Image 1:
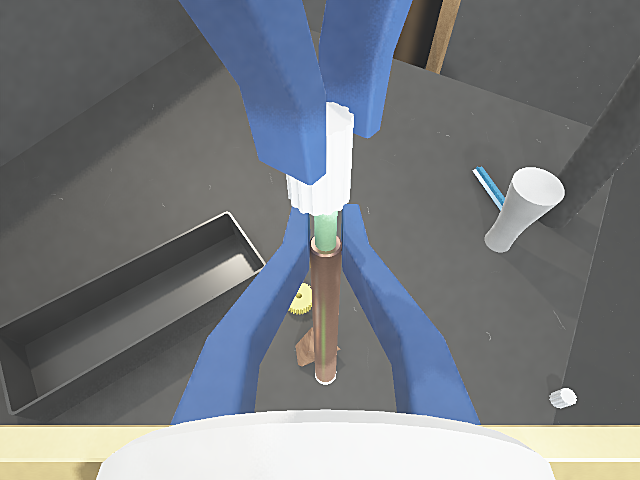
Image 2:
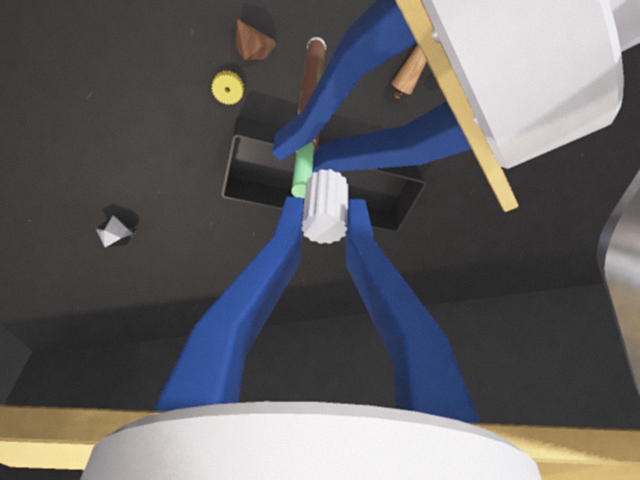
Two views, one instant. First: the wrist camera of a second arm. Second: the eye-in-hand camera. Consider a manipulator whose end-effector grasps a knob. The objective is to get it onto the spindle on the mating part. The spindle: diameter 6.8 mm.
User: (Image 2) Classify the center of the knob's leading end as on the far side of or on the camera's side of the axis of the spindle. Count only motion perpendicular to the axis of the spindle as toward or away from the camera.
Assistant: Camera's side

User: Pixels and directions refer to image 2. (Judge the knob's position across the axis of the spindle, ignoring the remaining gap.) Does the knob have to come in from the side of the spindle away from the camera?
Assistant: No

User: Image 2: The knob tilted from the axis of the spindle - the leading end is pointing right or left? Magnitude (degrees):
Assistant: Right, 1 degree

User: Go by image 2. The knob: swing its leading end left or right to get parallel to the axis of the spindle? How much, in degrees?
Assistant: Left, 1 degree

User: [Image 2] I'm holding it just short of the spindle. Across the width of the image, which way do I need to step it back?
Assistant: To the left.

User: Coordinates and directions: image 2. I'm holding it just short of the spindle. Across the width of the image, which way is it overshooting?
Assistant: To the right.

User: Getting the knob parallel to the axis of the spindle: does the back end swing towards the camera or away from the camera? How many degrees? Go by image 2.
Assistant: Towards, 1 degree

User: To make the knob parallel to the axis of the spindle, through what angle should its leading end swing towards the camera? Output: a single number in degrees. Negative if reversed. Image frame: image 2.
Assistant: -1

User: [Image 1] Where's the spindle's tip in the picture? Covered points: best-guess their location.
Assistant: (325, 174)

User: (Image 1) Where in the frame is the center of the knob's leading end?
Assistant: (319, 195)

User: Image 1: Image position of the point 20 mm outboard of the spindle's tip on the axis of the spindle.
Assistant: (325, 103)

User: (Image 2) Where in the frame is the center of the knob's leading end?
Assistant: (326, 185)

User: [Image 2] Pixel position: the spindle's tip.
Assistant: (301, 191)

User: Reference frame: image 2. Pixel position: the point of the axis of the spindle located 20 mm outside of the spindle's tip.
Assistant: (296, 231)

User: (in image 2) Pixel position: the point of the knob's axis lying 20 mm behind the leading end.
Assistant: (324, 227)

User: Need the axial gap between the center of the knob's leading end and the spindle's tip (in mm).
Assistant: 2.0 mm

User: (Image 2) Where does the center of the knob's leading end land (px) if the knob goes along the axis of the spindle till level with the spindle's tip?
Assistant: (326, 181)

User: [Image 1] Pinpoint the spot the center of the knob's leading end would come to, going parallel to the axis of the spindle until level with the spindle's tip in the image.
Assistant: (319, 201)
